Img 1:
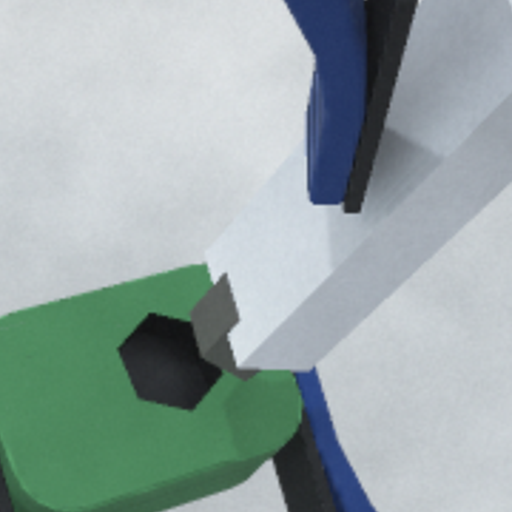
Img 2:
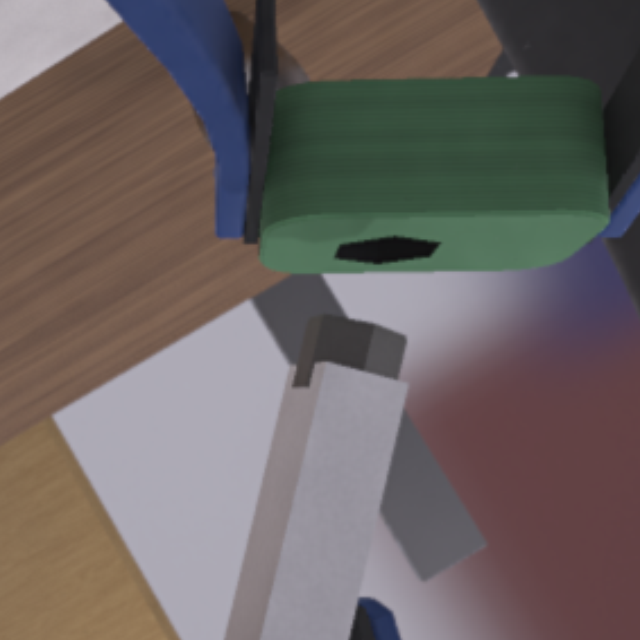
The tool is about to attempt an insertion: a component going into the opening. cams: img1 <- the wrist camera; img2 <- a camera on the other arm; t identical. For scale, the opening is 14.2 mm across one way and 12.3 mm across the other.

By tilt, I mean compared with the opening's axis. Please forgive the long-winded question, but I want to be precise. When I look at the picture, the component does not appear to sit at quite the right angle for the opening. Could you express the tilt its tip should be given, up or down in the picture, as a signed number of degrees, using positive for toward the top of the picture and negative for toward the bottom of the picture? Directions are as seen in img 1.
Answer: +10°

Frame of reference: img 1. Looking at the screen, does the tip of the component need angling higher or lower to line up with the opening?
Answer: Higher

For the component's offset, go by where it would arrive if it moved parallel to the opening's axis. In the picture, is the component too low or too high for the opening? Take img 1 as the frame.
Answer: It's too low in the picture.

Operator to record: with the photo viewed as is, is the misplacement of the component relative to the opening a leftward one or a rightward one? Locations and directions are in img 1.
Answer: Rightward

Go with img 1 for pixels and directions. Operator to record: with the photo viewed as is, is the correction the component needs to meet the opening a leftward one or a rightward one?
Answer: Leftward

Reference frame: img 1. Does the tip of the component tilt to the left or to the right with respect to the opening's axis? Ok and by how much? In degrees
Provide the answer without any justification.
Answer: left, 12°

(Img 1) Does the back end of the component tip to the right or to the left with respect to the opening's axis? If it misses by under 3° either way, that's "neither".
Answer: right

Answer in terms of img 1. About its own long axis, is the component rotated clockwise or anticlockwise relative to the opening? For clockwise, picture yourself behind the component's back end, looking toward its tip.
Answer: clockwise

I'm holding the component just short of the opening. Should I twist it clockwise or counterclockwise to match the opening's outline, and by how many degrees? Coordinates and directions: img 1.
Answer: Counterclockwise, 12 degrees.
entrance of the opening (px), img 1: [170, 361]
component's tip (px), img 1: [231, 338]
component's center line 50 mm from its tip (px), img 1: [492, 66]
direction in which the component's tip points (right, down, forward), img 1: [-0.45, 0.50, 0.74]
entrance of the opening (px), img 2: [386, 250]
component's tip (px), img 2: [357, 326]
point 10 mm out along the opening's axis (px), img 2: [388, 330]
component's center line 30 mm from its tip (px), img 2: [299, 569]
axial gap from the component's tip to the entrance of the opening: 10 mm
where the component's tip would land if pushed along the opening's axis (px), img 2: [355, 246]
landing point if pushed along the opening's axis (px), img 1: [206, 369]
